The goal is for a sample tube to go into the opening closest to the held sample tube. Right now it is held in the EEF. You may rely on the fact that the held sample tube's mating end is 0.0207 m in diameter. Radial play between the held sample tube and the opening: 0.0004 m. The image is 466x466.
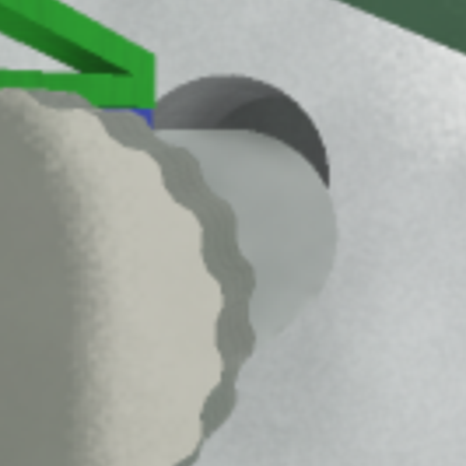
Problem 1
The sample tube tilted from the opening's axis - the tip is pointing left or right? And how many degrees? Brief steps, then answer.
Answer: Tip at (232,234)
50 mm back along its center line: (128,274)
If it were straight, that would be at (114,245)
The difference has a component of 14.1 px right
At about 13.89 px/mm, that's 14.1 / 13.89 = 1.0 mm
Its rear end leans asin(1.0 / 50) = 1° that way, so its tip points left
Final answer: 1° left
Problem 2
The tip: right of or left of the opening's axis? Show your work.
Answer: Tip at (232,234), opening at (225,177)
Gap along the axis ≈ 12.8 mm
Pushed straight in, it lands at (253,232)
Its miss has a component of 27.9 px right
Scale that way ≈ 9.61 px/mm
Offset = 27.9 / 9.61 = 2.9 mm
Final answer: Right
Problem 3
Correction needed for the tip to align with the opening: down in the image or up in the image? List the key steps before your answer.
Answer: Tip at (232,234), opening at (225,177)
Gap along the axis ≈ 12.8 mm
Pushed straight in, it lands at (253,232)
Its miss has a component of 55.4 px down in the image
Scale that way ≈ 9.59 px/mm
Offset = 55.4 / 9.59 = 5.8 mm
Final answer: Up
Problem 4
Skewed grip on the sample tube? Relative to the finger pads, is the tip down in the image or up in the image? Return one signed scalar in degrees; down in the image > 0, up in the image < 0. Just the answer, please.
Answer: 0
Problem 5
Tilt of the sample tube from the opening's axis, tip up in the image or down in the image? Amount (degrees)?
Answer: 2° up
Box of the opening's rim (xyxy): [122, 74, 328, 280]
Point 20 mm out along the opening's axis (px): (188,174)
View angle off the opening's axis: 10°
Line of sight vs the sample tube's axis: 9°
